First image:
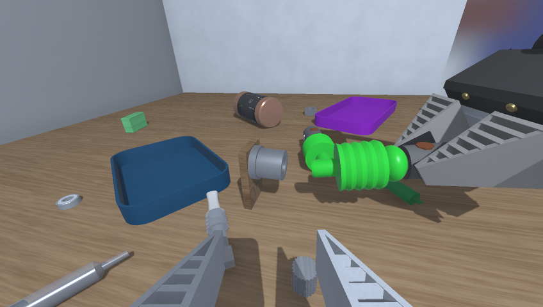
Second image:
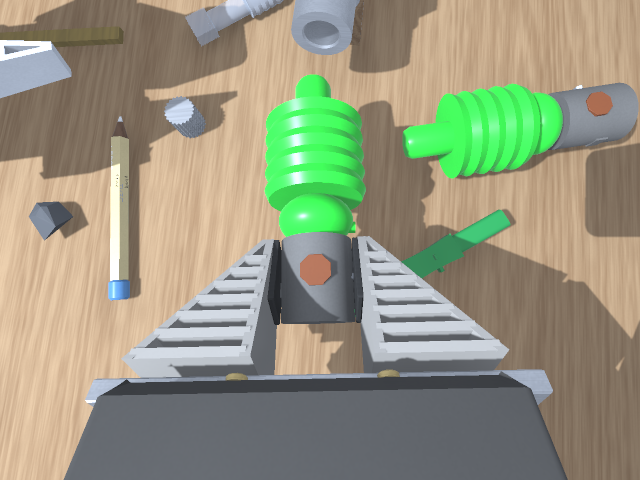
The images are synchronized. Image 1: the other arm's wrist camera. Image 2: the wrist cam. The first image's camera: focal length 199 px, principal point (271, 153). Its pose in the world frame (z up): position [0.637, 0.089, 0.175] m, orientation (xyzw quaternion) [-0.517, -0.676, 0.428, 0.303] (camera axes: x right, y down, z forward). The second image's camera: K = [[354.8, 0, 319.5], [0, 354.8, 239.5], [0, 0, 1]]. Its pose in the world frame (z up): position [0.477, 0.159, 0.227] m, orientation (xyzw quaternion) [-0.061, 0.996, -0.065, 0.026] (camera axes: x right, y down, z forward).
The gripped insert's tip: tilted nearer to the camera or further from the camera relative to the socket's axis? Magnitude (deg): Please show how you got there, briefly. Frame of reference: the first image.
If it were straight, the gripped insert would be seen about 86° from end-on
It's seen about 90° from end-on
Its rear end leans 90 - 86 = 4° further from the camera, so its tip points nearer to the camera
So: 4° nearer

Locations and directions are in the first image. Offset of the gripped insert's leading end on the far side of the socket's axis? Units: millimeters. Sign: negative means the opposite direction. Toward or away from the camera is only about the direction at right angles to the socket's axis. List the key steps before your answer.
The first image: tip at (311, 168), socket at (284, 165)
The second image: tip at (313, 84), socket at (321, 35)
Let g be the gap along the axis, d the offset away from the first image's camera, and s the offset downward in the first image
s ≈ 0.3 mm
In the first image it looks 21.9 mm out along the axis: 0.98 g + 0.2 d = 21.9
In the second image it looks -0.7 mm across the axis (right is positive): 0.92 d - 0.39 s = -0.7
Solving: g = 22.5 mm, d = -0.6 mm
So: -0.6

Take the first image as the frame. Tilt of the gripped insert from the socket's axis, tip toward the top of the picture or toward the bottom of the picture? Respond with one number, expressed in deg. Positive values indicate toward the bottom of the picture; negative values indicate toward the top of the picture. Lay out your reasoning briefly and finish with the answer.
Tip at (311, 168)
50 mm back along its center line: (378, 164)
If it were straight, that would be at (380, 176)
The difference has a component of 12.5 px toward the top of the picture
At about 1.33 px/mm, that's 12.5 / 1.33 = 9.4 mm
Its rear end leans asin(9.4 / 50) = 11° that way, so its tip points toward the bottom of the picture
So: 11

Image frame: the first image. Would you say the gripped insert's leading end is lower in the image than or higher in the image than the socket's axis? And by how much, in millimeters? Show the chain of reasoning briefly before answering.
Tip at (311, 168), socket at (284, 165)
Gap along the axis ≈ 22.4 mm
Pushed straight in, it lands at (284, 165)
Its miss has a component of 0.3 px toward the bottom of the picture
Scale that way ≈ 1.19 px/mm
Offset = 0.3 / 1.19 = 0.3 mm
So: 0.3 mm lower
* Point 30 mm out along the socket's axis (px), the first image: (321, 169)
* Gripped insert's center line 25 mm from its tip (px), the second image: (314, 138)
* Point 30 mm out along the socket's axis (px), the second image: (312, 102)
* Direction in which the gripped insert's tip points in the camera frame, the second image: [-0.02, -0.97, 0.26]
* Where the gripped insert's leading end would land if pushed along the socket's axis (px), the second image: (319, 34)
